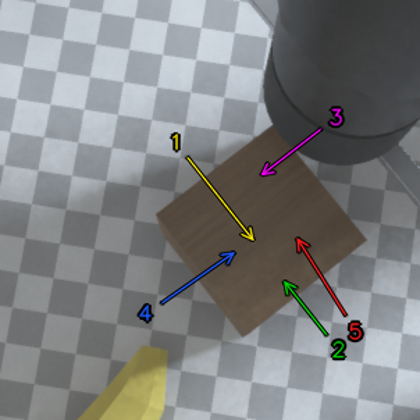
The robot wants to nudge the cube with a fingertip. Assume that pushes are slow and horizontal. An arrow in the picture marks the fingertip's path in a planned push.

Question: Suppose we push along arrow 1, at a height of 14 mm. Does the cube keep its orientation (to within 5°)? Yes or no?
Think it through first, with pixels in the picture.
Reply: The push goes from [187, 157] to [252, 239].
In the picture, it goes mostly down.
The center of mass is at [257, 236]. Projected to the push's height, it's at [255, 241].
The push's line passes through the center of mass.
Pushing down, through the center of mass, slides it with almost no turn.
Answer: Yes
